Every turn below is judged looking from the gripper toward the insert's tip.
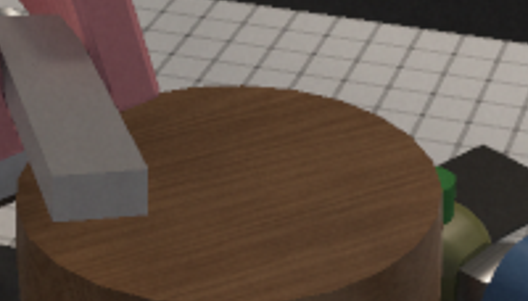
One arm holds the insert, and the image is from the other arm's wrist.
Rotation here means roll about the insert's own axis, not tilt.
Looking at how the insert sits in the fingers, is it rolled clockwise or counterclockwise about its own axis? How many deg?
Counterclockwise, 17.5 degrees

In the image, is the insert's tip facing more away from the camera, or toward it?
Toward
